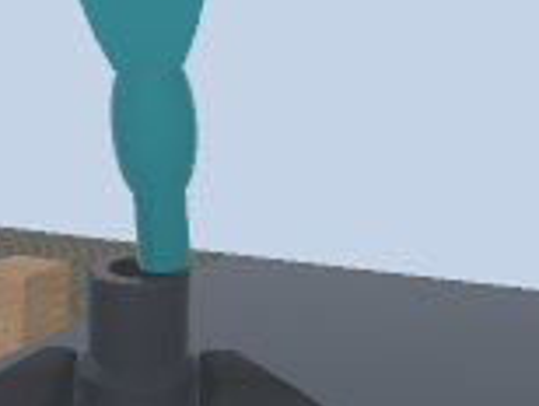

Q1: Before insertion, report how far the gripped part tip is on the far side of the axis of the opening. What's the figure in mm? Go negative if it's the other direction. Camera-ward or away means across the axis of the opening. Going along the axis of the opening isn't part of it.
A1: -1
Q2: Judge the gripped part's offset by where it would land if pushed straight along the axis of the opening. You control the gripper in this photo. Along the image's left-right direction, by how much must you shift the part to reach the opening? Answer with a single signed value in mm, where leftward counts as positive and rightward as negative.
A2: +3 mm
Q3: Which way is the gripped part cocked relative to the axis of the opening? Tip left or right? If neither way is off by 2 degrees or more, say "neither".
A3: Right
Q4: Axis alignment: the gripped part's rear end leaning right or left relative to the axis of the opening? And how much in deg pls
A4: 5 degrees left
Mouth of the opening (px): (139, 267)
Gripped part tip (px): (165, 263)
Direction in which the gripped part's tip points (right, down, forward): [0.08, 0.98, 0.17]
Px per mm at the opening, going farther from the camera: 2.7
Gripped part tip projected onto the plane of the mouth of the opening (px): (165, 271)
